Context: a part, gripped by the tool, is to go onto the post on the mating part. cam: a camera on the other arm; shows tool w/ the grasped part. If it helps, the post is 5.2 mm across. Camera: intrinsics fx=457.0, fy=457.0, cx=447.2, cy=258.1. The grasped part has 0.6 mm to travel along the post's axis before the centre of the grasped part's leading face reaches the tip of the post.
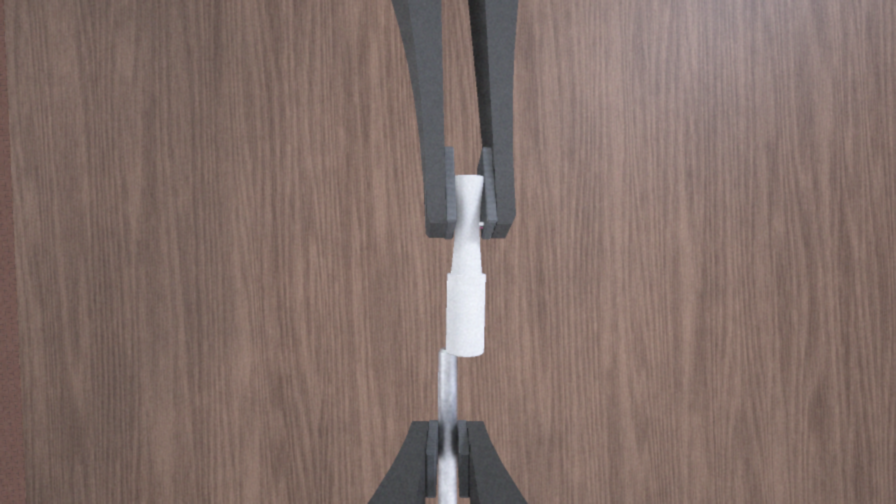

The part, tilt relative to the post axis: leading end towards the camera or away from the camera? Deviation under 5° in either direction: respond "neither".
neither

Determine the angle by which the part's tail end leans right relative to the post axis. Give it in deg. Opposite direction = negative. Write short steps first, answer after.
Leading end at x=464, y=352
30 mm back along its center line: x=467, y=232
If it were straight, that would be at x=465, y=232
The difference has a component of 1.7 px right
At about 4.05 px/mm, that's 1.7 / 4.05 = 0.4 mm
Its tail end leans asin(0.4 / 30) = 1° that way, so its leading end points left
So: 1

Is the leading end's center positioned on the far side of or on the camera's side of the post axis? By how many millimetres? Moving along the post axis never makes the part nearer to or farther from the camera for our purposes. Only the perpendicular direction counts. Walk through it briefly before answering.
Leading end at x=464, y=352, post at x=448, y=348
Gap along the axis ≈ 0.6 mm
Pushed straight on, it lands at x=464, y=354
Its miss has a component of 5.9 px towards the camera
Scale that way ≈ 0.98 px/mm
Offset = 5.9 / 0.98 = 6.0 mm
So: Camera's side, 6.0 mm

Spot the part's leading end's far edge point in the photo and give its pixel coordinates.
x=464, y=347

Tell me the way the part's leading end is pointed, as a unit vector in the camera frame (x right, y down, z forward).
[-0.02, 1.00, 0.05]
